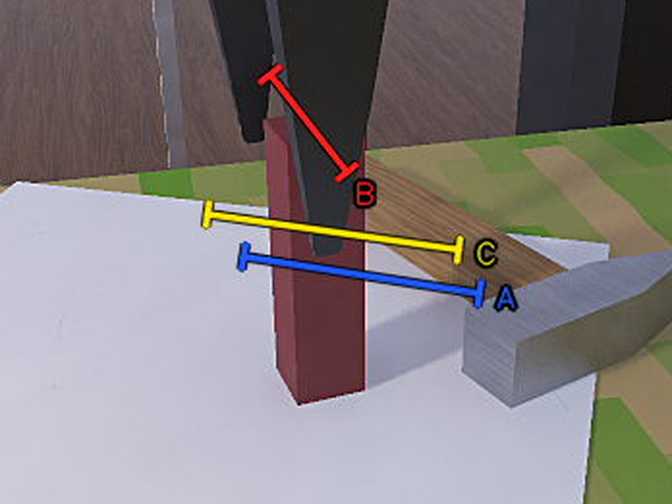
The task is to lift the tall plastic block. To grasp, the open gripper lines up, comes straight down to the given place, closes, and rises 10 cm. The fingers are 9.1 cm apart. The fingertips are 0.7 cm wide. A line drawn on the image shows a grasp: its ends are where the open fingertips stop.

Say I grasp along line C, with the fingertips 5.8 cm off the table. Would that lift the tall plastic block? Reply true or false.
true
